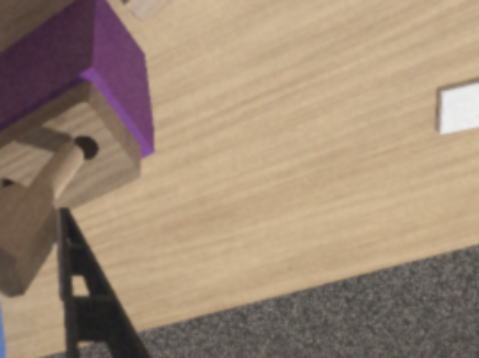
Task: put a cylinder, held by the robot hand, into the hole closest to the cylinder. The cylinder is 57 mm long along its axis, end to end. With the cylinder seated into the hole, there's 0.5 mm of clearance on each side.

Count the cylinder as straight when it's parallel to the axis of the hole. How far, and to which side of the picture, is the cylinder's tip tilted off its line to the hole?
15° to the right
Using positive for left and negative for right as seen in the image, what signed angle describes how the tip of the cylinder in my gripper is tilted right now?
-15°
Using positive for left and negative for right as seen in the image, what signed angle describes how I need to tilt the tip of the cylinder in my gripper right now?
15°
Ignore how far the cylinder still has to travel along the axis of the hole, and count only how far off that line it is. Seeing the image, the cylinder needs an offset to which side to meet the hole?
The right
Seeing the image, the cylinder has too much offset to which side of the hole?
The left
